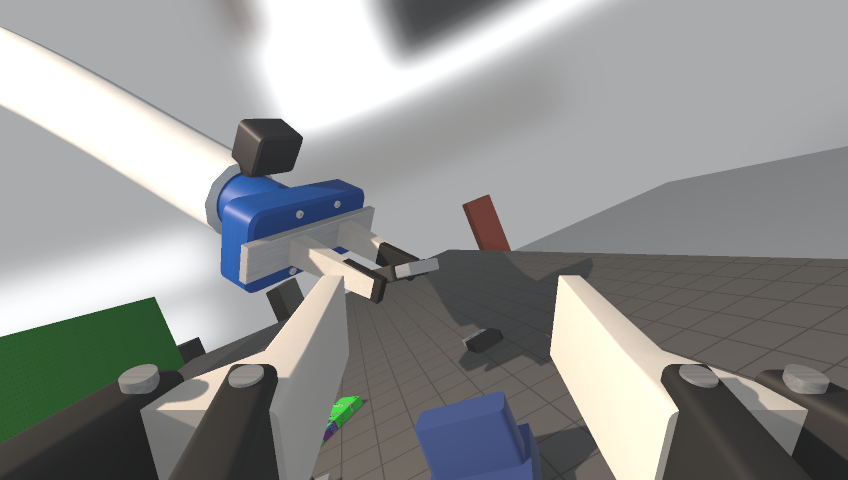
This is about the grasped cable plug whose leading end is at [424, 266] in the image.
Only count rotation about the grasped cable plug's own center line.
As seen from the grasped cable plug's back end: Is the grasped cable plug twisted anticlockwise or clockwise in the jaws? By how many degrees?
Anticlockwise, 13°
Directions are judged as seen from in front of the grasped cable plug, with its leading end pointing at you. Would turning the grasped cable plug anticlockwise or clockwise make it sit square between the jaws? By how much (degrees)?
Anticlockwise, 13°
